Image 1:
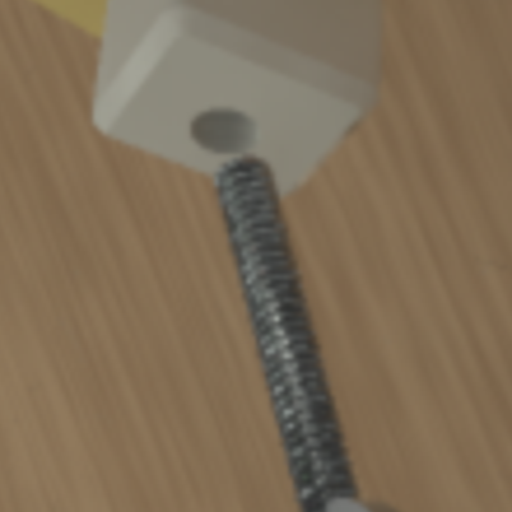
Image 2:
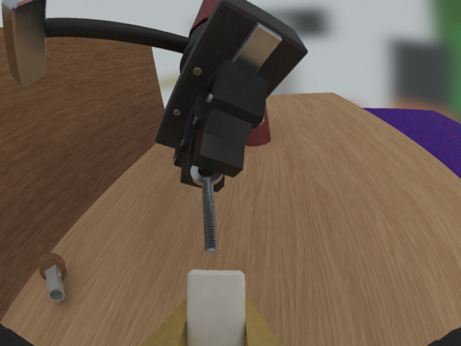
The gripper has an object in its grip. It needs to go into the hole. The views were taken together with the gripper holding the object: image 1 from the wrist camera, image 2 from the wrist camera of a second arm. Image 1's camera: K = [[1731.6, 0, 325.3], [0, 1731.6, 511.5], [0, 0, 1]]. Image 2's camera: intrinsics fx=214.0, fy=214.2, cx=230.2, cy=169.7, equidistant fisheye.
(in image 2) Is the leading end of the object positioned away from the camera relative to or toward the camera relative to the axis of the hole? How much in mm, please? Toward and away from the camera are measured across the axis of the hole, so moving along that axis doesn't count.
away, 0.5 mm

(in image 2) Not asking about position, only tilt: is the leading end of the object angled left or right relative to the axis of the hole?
right

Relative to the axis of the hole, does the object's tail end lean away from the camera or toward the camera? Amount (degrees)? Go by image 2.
away, 16°

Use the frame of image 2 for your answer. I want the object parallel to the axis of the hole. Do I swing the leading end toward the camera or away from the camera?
away

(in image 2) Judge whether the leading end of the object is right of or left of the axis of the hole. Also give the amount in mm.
left, 3.7 mm

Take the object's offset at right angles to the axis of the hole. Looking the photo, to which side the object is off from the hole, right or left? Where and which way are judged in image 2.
Left

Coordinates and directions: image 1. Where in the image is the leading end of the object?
[241, 173]

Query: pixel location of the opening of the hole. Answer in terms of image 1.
[225, 132]

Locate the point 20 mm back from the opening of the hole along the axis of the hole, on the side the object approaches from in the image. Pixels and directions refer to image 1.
[205, 329]

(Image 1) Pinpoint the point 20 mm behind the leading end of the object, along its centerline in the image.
[297, 381]

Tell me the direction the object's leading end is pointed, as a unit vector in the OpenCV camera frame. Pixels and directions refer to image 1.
[-0.24, -0.89, 0.40]

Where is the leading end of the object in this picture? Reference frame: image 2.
[211, 252]

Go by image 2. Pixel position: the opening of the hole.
[221, 270]

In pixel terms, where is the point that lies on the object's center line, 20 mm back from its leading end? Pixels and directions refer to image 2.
[208, 206]

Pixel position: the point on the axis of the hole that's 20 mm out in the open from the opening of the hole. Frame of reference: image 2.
[222, 216]

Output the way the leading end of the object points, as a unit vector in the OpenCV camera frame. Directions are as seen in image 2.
[0.11, 0.73, -0.67]

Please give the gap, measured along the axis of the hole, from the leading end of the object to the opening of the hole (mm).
6.6 mm

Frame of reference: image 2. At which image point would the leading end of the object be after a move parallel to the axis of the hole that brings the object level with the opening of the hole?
[211, 270]

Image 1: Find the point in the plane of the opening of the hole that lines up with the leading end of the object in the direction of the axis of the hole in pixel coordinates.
[247, 109]
